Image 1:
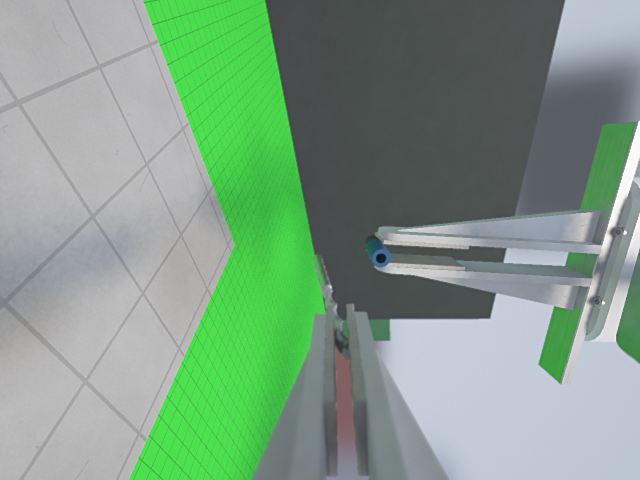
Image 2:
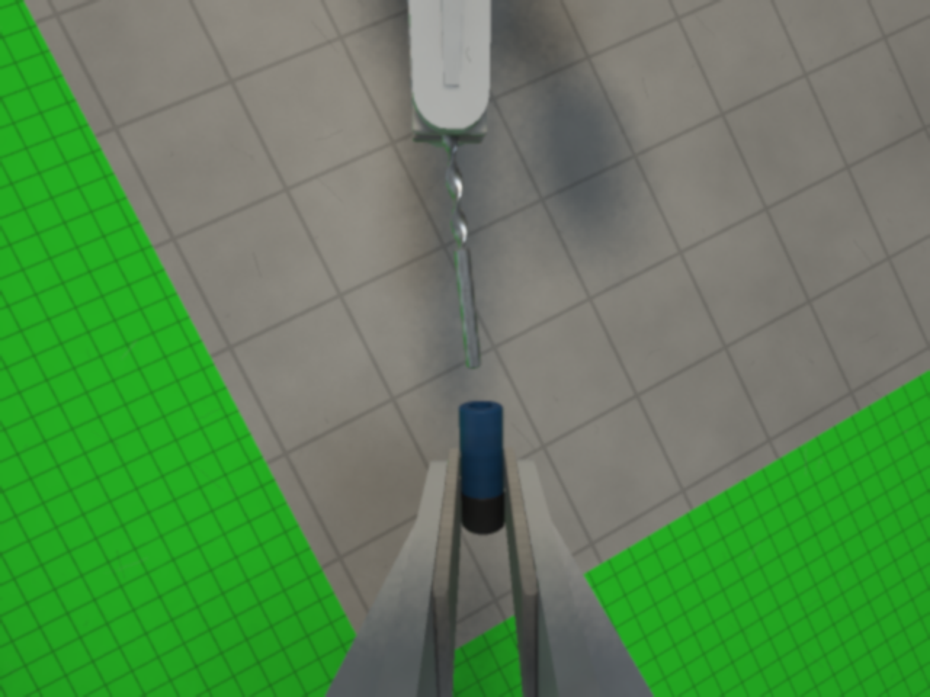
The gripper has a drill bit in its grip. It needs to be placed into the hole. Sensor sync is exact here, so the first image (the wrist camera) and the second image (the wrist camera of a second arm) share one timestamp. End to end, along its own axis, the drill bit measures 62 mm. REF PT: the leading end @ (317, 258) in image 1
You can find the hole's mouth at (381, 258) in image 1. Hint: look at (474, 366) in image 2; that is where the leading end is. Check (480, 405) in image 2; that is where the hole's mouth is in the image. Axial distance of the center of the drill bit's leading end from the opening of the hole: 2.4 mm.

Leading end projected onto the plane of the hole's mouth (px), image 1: (317, 256)
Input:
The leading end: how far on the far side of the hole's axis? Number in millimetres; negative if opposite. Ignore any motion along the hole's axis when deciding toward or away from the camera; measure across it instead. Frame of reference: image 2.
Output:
+27
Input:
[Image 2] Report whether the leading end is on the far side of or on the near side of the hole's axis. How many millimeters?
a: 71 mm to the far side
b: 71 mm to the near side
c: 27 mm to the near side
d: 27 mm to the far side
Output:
d
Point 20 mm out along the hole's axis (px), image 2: (478, 298)
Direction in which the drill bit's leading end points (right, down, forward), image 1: [-0.12, -0.33, 0.93]
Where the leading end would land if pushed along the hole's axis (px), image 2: (474, 376)
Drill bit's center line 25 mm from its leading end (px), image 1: (325, 285)
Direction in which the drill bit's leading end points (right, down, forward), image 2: [0.11, 0.96, 0.26]
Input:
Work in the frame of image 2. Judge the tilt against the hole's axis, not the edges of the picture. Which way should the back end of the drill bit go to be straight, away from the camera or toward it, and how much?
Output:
Away from the camera, 7 degrees.
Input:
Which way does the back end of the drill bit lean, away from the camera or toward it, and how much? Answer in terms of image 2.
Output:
Toward the camera, 7 degrees.
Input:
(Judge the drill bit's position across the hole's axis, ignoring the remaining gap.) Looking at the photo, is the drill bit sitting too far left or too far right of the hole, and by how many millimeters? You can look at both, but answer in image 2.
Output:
Too far left, 1 mm
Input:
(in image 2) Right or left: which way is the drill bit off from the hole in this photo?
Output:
It's off to the left.
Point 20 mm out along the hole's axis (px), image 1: (390, 275)
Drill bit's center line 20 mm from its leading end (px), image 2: (465, 283)
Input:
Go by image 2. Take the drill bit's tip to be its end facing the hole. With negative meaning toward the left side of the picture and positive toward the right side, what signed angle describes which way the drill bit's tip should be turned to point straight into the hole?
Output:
-4°
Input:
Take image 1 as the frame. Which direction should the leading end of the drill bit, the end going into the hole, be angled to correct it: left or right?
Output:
right
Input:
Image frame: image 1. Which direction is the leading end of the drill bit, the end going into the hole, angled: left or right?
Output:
left
